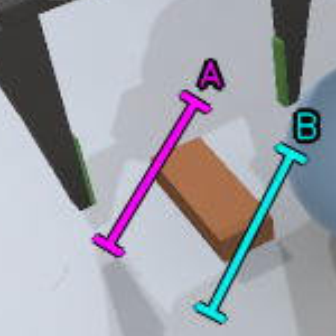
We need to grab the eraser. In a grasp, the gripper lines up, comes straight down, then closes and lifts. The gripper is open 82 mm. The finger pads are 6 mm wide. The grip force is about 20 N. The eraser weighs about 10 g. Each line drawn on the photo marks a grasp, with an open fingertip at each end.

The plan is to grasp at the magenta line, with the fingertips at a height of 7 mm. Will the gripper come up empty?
Yes
